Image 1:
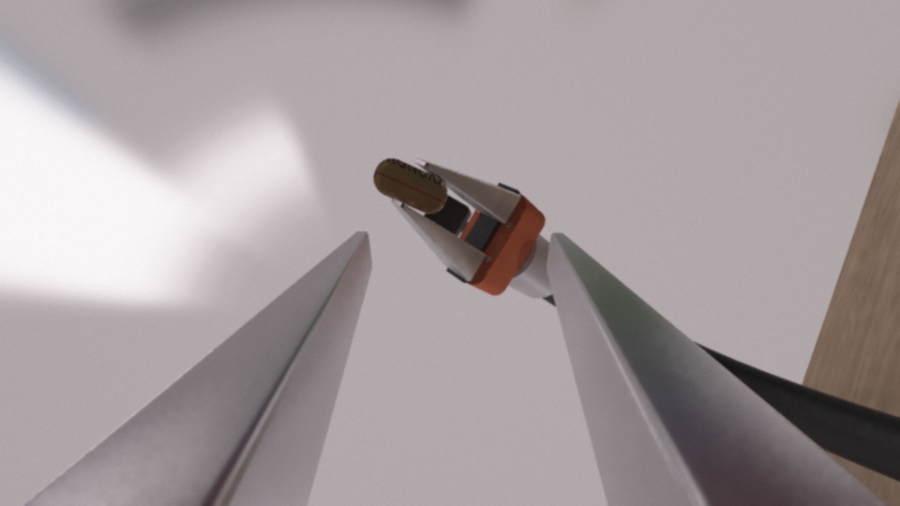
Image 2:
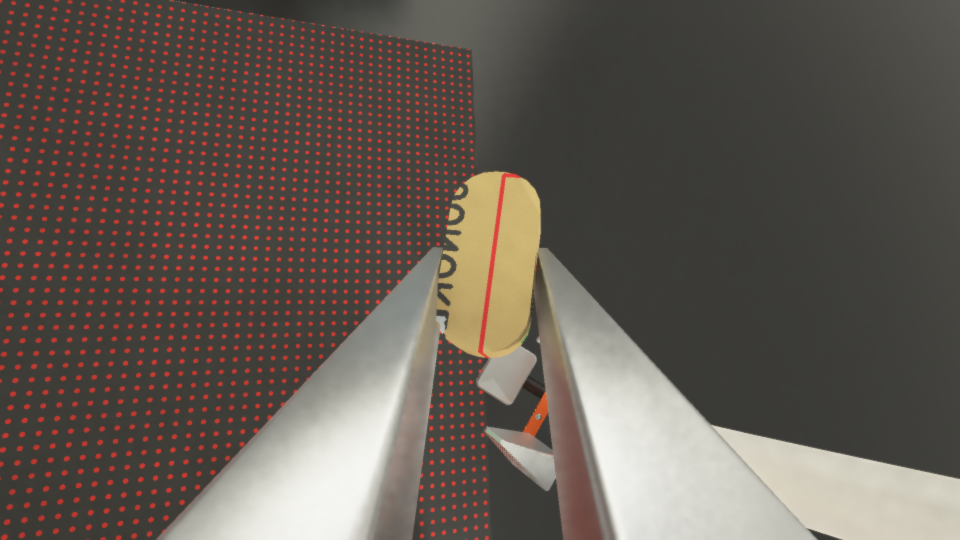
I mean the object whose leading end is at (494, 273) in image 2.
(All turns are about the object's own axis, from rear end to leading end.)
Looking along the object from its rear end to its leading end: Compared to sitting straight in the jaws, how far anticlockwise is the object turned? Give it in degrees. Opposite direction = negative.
-7
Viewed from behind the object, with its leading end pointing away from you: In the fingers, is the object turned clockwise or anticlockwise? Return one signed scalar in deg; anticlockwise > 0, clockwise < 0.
-7
